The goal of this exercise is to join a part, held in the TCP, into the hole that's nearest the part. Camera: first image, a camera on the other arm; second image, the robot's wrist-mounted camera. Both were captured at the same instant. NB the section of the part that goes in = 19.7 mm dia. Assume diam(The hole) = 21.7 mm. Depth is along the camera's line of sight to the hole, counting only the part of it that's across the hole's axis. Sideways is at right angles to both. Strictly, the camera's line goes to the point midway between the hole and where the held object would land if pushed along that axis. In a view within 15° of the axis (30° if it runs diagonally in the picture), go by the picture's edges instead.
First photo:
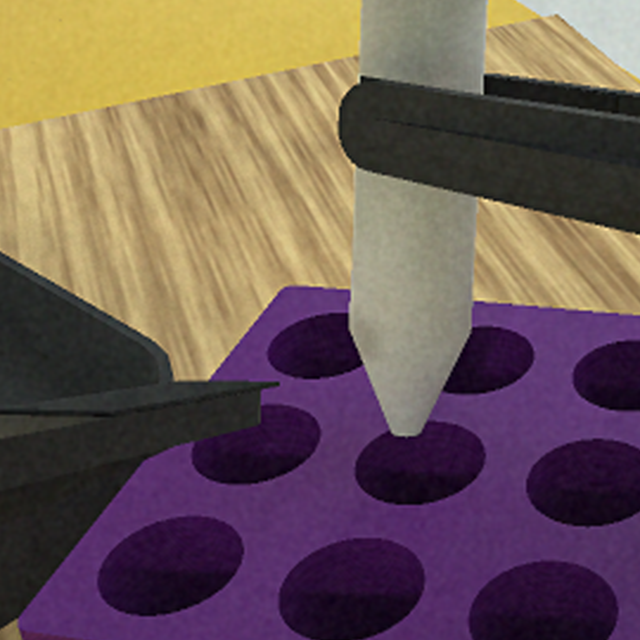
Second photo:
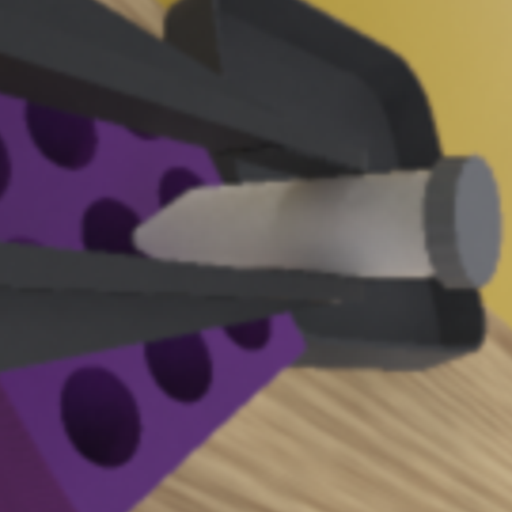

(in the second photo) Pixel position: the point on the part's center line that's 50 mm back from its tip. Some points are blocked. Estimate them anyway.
[327, 228]
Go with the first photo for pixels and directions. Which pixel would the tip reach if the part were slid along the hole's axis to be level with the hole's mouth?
[409, 453]
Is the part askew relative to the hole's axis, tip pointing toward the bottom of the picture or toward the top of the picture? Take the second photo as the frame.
up
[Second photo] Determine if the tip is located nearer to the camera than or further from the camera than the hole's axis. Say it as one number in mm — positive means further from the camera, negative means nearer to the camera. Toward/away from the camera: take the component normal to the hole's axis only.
3
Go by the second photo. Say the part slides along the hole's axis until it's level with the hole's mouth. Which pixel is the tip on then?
[128, 245]
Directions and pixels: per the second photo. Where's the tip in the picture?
[140, 238]
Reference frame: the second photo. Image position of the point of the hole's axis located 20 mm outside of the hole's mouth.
[175, 208]
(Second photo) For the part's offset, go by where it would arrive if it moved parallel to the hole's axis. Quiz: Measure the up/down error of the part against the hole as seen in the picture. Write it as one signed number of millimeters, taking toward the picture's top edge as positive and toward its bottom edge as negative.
-2 mm
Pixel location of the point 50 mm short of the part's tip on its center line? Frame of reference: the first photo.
[419, 134]
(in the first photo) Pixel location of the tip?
[406, 431]
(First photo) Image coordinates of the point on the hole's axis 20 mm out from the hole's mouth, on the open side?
[406, 362]
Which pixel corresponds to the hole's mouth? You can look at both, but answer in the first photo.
[420, 461]
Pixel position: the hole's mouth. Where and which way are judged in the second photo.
[118, 242]
